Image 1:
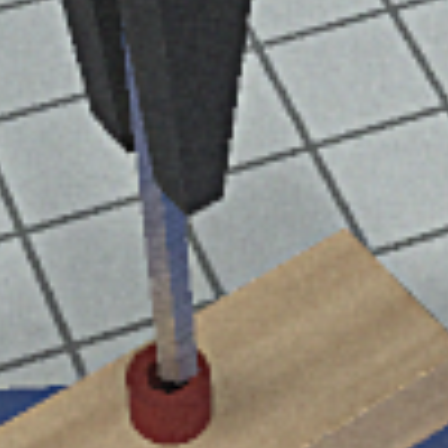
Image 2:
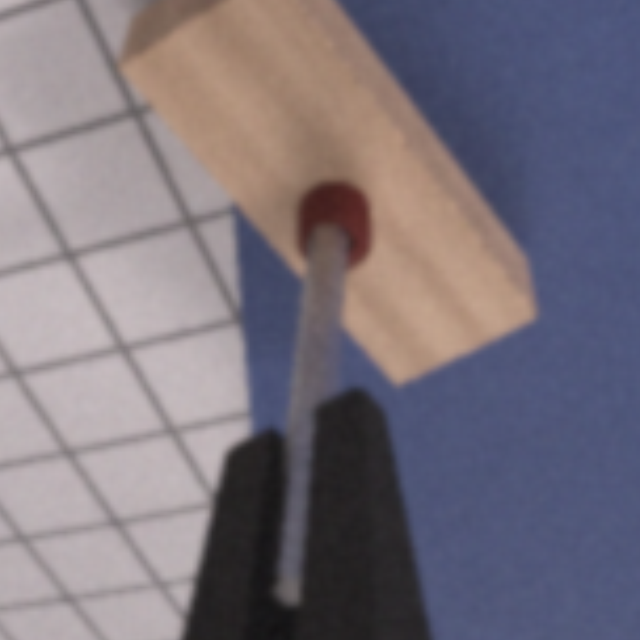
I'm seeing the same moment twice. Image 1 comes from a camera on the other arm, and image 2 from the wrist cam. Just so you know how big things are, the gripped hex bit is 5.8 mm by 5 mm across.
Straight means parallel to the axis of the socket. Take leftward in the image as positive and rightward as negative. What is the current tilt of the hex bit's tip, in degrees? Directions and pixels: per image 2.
-3°
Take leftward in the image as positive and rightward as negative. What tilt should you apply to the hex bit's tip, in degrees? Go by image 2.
3°
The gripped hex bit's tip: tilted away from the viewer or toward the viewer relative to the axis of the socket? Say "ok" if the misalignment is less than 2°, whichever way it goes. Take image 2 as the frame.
ok
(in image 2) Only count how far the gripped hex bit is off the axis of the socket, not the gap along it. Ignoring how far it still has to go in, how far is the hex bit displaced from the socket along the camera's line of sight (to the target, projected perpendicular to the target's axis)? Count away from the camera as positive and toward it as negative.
-1 mm
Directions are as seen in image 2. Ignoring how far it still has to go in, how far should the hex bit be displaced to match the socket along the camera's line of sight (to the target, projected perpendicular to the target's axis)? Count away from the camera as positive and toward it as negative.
+1 mm
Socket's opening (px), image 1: x=168, y=374
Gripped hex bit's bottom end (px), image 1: x=178, y=367
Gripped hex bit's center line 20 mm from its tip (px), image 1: x=168, y=262
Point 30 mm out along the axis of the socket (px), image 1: x=156, y=222
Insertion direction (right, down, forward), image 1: [-0.03, 0.63, 0.77]
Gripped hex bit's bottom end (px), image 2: x=328, y=237
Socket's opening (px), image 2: x=334, y=243
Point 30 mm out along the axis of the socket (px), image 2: x=334, y=390
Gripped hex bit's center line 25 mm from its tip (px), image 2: x=317, y=359
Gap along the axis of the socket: 0 mm
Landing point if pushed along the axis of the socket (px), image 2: x=328, y=236
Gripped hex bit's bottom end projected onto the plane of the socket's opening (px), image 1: x=178, y=369
